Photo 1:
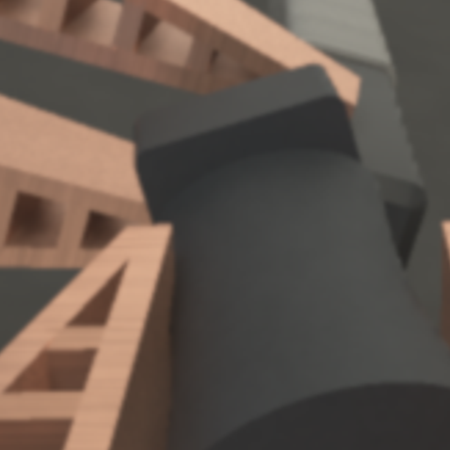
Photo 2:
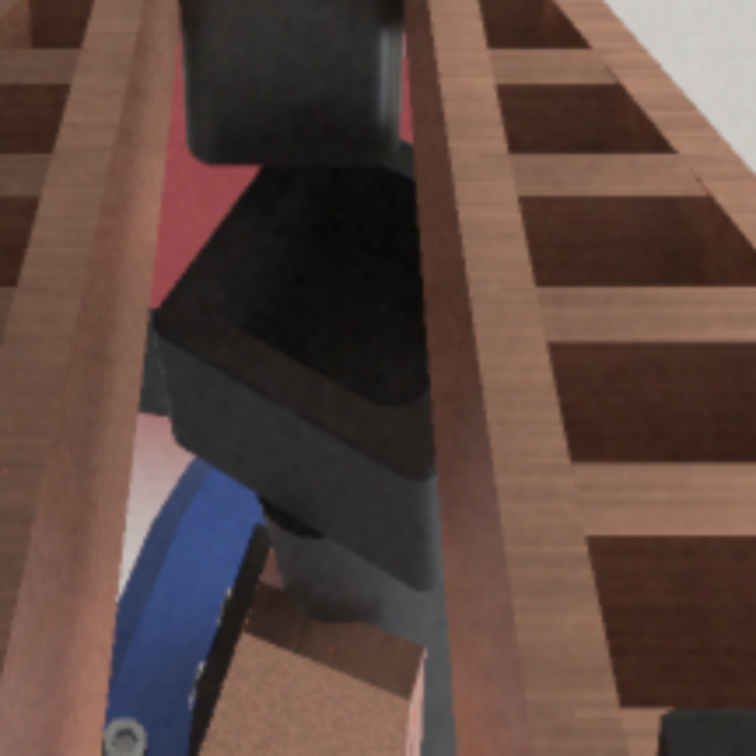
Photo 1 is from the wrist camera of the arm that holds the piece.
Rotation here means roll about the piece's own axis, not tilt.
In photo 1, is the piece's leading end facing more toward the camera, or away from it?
Away
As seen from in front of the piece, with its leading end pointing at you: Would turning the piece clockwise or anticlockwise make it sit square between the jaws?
Anticlockwise
